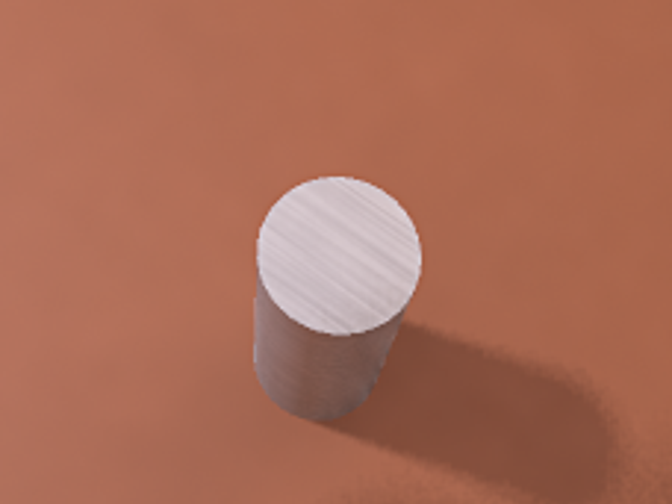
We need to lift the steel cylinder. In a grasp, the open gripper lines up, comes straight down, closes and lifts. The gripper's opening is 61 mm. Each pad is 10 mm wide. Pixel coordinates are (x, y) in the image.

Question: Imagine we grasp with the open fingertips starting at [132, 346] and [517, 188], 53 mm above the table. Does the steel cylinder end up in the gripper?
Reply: Yes.
